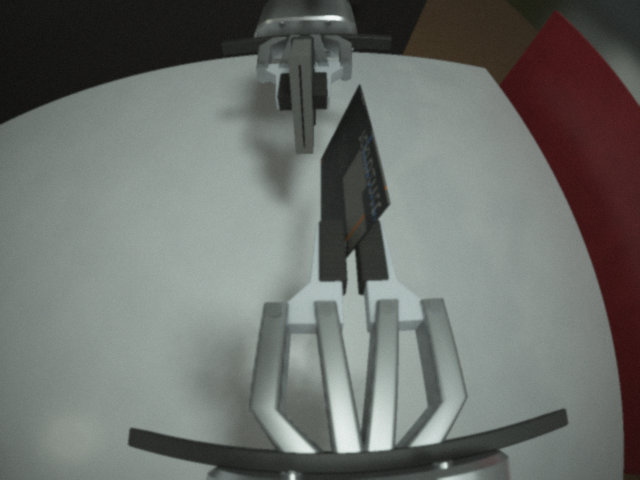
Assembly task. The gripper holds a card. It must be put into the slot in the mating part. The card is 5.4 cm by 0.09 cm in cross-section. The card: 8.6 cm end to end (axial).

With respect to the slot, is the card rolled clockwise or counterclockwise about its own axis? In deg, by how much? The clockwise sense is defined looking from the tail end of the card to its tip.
Clockwise, 22°

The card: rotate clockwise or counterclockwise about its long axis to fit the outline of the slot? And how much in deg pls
Counterclockwise, 22°

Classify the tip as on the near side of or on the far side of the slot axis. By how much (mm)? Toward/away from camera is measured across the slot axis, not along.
Far side, 6.1 mm

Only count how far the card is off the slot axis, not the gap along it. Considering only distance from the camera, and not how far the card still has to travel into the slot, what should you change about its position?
Move it closer to the camera

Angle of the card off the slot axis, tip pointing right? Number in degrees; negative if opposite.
0

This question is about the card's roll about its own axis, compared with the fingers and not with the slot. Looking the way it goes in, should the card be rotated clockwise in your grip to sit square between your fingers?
No

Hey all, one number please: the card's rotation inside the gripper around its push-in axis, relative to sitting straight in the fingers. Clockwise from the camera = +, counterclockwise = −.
22°
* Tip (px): (338, 124)
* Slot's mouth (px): (302, 109)
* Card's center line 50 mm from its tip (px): (344, 184)
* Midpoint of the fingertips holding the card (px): (348, 229)
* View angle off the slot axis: 28°
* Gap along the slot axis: 8.1 mm
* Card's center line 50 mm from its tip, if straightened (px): (345, 184)
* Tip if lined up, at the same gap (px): (301, 116)
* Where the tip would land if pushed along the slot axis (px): (338, 117)
